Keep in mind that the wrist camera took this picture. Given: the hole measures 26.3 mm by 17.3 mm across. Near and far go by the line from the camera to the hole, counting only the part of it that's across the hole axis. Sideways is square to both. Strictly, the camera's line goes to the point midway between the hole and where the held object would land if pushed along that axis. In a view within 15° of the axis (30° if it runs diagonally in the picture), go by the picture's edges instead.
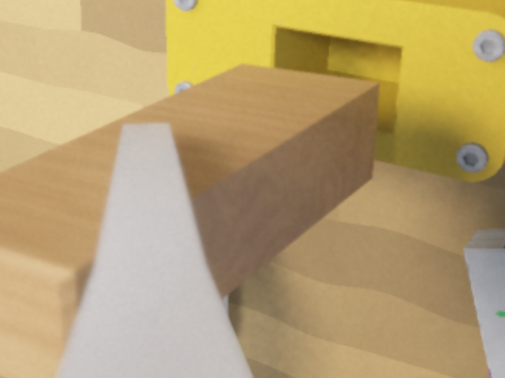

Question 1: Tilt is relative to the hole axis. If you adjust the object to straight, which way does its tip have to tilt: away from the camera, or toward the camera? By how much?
Toward the camera, 3 degrees
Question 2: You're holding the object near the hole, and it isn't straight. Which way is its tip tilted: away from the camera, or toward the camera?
away
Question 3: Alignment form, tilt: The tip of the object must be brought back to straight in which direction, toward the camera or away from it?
The tip must be brought back 3° toward the camera.
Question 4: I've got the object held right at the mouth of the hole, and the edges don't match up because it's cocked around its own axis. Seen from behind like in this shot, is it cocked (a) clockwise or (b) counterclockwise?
b
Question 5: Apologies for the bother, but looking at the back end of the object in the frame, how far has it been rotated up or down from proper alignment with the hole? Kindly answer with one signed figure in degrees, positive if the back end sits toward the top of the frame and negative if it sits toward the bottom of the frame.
+3°
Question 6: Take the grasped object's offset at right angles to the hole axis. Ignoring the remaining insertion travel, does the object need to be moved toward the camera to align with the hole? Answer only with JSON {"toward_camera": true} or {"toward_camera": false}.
{"toward_camera": false}
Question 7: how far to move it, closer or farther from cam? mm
farther, 4.2 mm
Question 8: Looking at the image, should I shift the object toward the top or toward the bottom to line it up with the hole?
Shift it toward the top of the image.
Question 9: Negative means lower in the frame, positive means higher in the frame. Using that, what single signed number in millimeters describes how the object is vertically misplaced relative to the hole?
-3.1 mm
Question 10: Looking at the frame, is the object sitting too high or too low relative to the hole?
Too low
